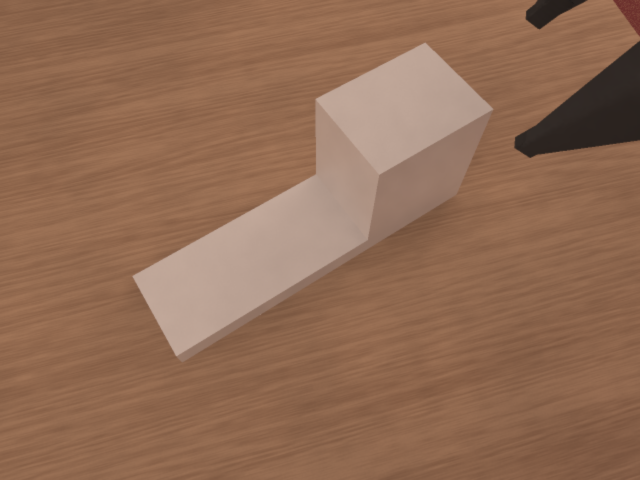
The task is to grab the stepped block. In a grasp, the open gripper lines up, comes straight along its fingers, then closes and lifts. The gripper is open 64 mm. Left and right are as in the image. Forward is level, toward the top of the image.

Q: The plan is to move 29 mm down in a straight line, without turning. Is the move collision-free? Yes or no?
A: Yes
